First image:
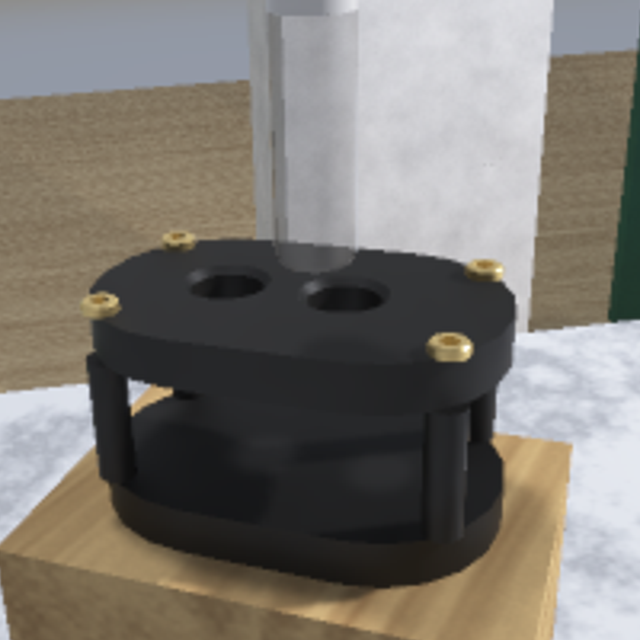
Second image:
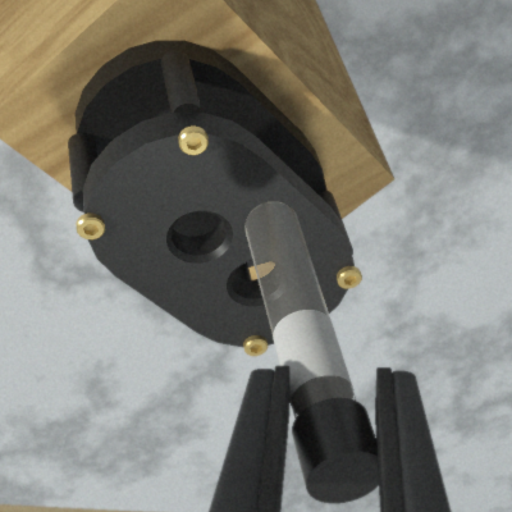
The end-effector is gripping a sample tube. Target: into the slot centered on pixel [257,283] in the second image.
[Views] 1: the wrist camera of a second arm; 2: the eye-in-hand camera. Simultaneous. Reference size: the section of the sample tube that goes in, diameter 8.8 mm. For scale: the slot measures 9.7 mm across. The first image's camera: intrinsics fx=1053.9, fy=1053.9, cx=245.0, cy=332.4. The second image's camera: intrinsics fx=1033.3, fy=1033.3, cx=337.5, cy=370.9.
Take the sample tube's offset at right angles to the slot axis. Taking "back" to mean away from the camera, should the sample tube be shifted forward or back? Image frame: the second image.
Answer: back
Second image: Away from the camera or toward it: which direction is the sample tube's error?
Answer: Toward the camera.
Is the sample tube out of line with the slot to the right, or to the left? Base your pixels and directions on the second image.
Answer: right
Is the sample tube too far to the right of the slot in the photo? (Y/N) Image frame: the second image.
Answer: Y
